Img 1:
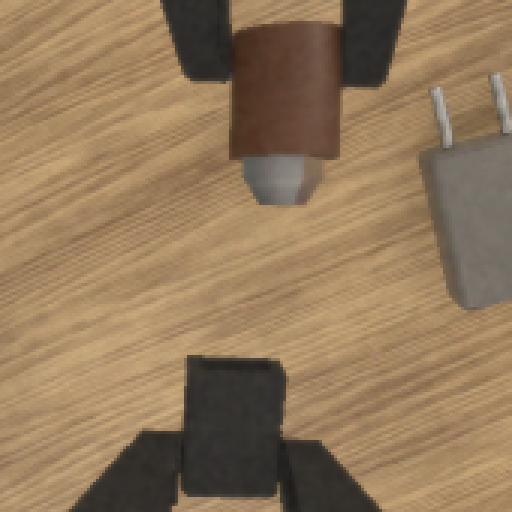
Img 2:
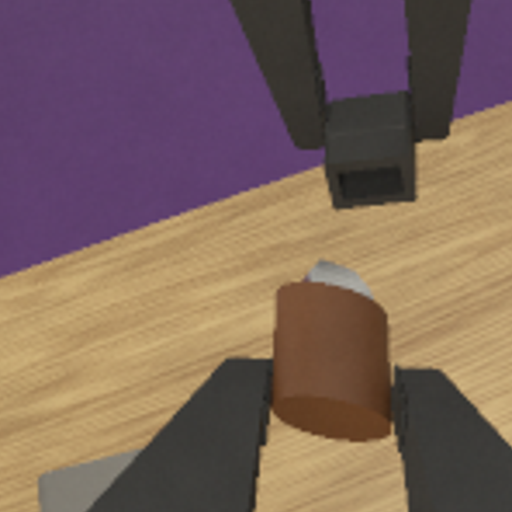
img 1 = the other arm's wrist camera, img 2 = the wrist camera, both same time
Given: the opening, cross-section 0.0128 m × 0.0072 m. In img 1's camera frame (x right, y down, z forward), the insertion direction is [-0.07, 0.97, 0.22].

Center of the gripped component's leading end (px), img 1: (281, 204)
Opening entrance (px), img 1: (235, 365)
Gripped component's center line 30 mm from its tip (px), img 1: (286, 32)
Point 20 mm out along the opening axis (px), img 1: (243, 256)
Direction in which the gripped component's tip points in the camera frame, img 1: [-0.03, 0.99, 0.10]
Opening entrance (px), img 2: (371, 183)
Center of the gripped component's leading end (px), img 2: (332, 270)
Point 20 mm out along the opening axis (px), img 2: (368, 251)
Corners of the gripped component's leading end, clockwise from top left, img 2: (320, 258), (354, 270), (344, 282), (310, 270)
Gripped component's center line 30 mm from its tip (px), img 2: (333, 418)
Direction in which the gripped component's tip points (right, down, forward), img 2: [0.00, -0.74, 0.67]
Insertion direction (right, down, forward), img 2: [0.05, -0.66, 0.75]
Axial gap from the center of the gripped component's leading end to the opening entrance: 29.9 mm
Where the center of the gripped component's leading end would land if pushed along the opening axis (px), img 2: (340, 165)
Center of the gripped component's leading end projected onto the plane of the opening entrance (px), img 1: (268, 375)
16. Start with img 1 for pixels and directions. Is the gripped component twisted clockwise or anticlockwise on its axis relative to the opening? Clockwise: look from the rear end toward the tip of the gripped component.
Clockwise
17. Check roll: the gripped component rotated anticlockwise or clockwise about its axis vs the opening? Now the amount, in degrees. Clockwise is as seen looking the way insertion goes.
Clockwise, 39.8°
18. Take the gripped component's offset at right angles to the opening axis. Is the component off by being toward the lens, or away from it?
Toward the lens, 4.8 mm.
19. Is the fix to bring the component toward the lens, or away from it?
Away from the lens, 4.8 mm.
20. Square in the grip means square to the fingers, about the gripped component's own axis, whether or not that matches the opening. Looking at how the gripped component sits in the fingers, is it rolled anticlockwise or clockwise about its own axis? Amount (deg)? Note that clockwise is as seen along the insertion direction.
Clockwise, 25.0°
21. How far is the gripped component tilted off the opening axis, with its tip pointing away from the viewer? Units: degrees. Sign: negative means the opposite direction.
-6.6
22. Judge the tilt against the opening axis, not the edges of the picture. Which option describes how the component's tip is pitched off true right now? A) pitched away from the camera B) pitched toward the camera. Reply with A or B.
B
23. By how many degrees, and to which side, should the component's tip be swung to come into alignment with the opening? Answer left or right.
2.5 degrees, left
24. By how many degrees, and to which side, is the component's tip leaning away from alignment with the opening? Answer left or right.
2.5 degrees, right
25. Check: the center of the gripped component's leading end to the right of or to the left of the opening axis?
Right
